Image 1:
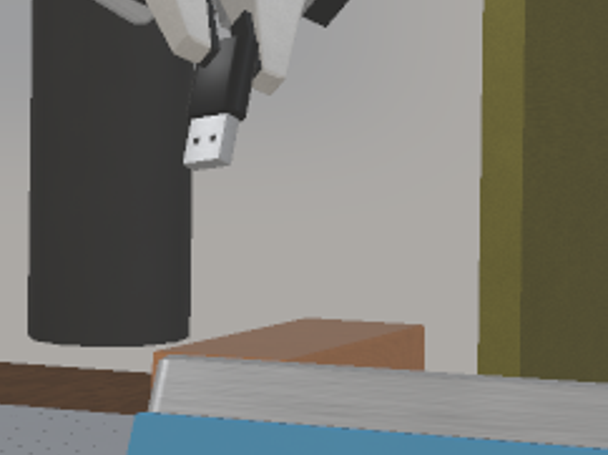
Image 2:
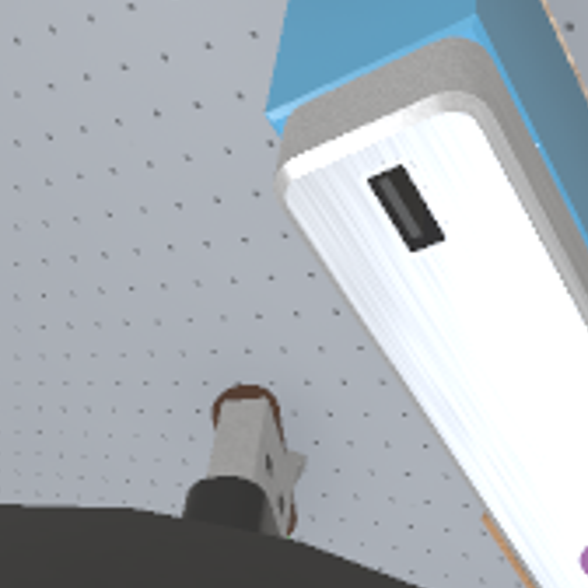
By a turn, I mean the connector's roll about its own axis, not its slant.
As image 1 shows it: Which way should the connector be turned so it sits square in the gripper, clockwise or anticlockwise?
anticlockwise
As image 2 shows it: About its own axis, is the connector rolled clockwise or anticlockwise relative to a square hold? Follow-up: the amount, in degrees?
anticlockwise, 16.1 degrees
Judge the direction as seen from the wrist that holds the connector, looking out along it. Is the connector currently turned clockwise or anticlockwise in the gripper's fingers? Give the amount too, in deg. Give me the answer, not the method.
anticlockwise, 16.1 degrees
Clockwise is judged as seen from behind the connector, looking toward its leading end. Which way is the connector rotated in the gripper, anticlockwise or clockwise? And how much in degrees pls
anticlockwise, 16.1 degrees
